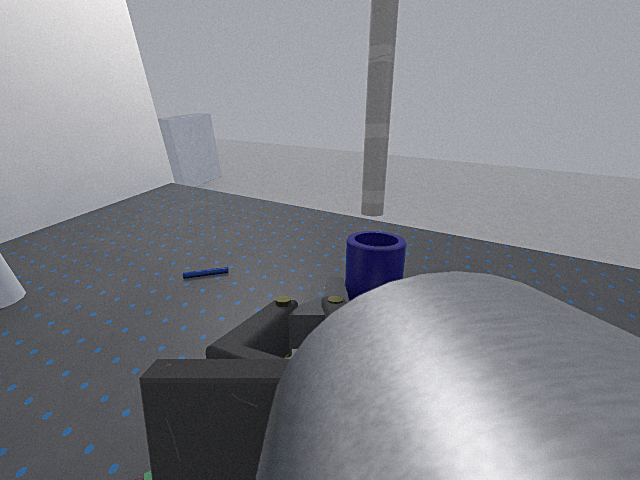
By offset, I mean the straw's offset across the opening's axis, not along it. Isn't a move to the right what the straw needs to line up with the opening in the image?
Yes
